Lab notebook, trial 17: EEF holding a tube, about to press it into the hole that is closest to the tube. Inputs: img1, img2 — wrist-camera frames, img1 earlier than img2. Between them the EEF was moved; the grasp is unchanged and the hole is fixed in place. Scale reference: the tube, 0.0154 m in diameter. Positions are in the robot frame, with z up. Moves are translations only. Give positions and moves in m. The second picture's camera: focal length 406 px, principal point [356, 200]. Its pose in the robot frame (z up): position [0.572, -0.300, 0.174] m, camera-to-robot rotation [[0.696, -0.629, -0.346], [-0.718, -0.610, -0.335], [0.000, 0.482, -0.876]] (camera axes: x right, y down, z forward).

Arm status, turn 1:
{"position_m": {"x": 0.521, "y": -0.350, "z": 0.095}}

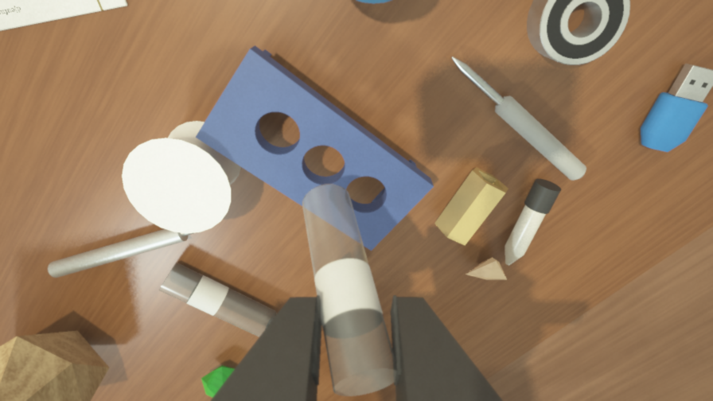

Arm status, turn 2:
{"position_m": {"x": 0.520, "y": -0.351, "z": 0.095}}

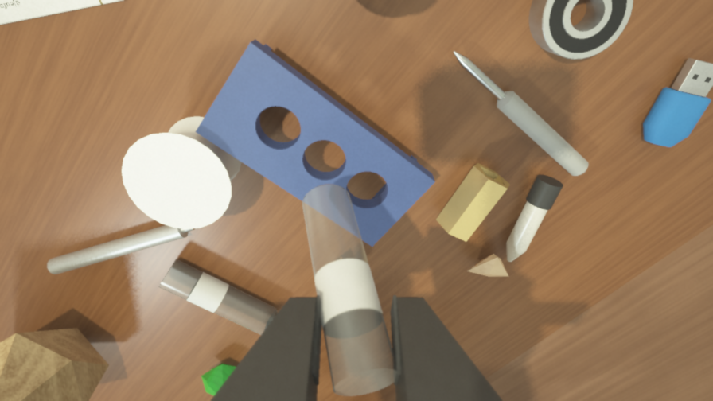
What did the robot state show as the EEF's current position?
{"x": 0.520, "y": -0.351, "z": 0.095}

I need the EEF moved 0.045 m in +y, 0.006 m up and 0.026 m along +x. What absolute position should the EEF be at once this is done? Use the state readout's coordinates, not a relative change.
{"x": 0.546, "y": -0.306, "z": 0.101}
